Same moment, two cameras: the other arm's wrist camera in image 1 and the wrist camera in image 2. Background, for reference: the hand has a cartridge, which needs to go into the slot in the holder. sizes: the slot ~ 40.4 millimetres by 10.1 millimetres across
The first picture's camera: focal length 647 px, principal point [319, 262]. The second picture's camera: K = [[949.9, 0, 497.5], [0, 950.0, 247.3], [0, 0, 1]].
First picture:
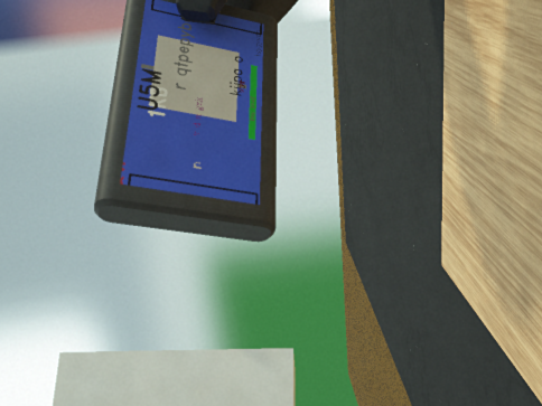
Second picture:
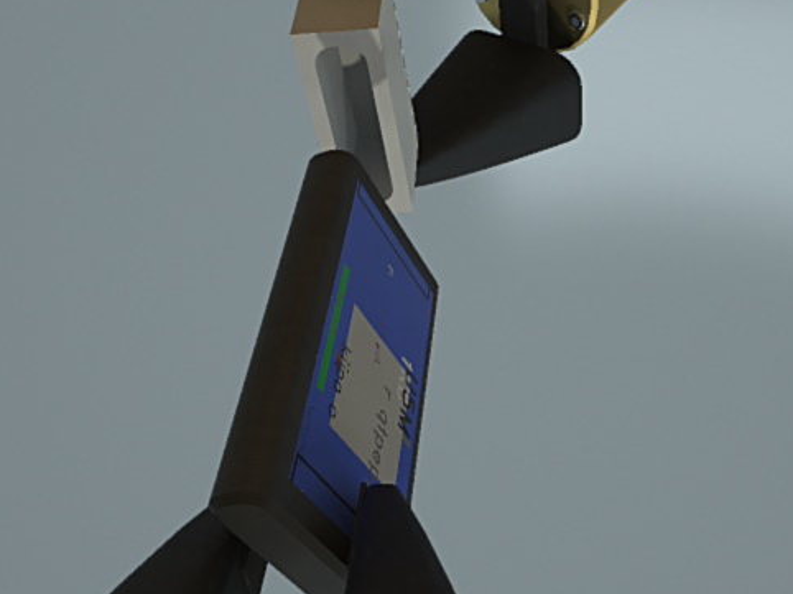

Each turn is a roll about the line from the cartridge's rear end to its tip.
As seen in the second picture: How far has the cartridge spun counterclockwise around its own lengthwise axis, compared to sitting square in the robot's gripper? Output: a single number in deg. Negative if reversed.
+20

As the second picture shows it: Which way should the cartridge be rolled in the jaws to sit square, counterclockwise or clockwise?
clockwise

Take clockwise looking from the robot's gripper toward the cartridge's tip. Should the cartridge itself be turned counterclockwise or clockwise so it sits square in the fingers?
clockwise

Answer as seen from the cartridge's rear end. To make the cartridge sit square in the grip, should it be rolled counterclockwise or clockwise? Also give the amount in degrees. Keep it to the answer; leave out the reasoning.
20° clockwise
